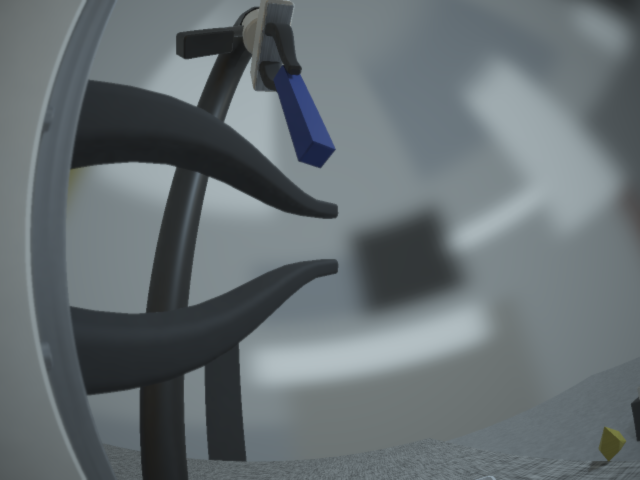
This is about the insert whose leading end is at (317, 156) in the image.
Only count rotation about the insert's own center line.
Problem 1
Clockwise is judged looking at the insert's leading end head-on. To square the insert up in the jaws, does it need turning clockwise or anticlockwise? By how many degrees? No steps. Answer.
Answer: 20 degrees anticlockwise
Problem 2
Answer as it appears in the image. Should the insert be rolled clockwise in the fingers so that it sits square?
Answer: No
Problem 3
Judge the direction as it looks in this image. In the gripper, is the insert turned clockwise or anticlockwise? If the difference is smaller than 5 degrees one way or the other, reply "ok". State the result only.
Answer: Clockwise
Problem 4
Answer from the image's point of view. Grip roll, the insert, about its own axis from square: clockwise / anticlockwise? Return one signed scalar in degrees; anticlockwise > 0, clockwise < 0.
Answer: -20
